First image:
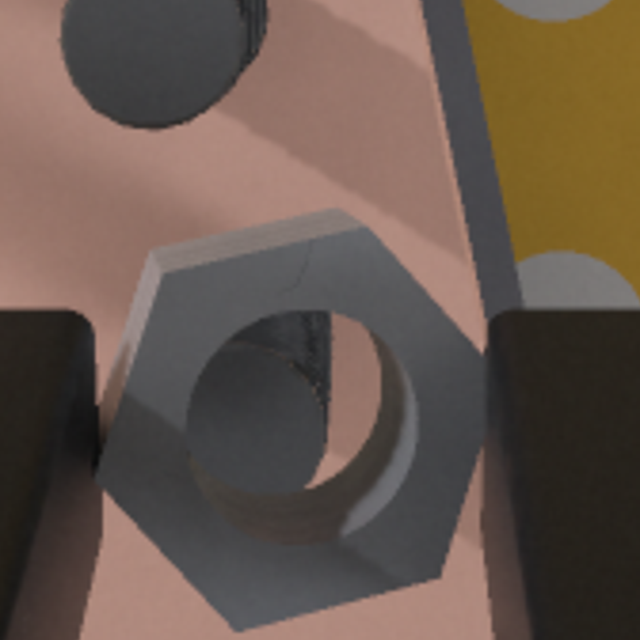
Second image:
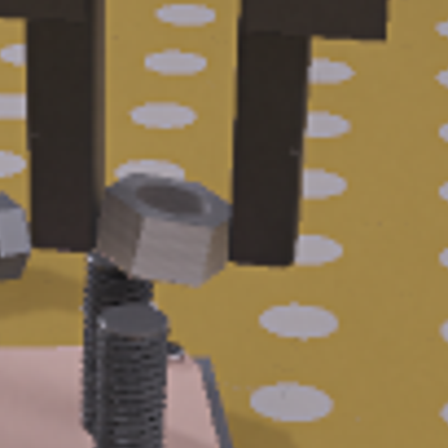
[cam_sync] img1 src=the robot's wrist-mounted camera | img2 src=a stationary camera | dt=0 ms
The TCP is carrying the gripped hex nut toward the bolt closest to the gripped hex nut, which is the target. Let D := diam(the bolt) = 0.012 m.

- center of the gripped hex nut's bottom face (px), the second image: [158, 258]

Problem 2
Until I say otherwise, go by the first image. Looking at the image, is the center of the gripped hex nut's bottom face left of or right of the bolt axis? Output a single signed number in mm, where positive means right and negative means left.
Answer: 2.0

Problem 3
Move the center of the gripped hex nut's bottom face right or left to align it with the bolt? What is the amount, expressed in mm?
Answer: left, 2.0 mm
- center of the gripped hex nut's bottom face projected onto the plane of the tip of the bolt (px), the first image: [282, 354]
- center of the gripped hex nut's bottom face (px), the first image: [277, 388]
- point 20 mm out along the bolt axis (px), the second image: [138, 201]
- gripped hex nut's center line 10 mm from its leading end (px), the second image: [172, 200]

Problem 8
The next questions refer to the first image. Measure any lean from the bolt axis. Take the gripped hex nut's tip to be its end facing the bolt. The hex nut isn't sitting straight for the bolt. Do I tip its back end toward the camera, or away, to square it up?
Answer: Away

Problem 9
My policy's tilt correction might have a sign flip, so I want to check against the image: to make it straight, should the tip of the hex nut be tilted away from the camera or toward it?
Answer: The tip should be tilted toward the camera.

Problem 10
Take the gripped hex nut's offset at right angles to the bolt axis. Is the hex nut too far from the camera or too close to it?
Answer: Too close to the camera, by 5.7 mm.

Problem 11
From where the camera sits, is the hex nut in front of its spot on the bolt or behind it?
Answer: in front
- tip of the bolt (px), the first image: [233, 435]
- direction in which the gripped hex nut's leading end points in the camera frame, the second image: [-0.19, 0.85, 0.50]
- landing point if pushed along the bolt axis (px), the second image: [156, 306]
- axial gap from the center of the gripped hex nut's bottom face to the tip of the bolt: 8.3 mm
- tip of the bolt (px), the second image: [133, 318]

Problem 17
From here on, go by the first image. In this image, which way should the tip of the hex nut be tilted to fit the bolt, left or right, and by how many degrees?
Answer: Right, 9.2 degrees

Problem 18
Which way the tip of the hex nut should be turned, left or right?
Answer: It should be turned to the right.
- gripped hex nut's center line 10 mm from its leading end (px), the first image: [302, 426]
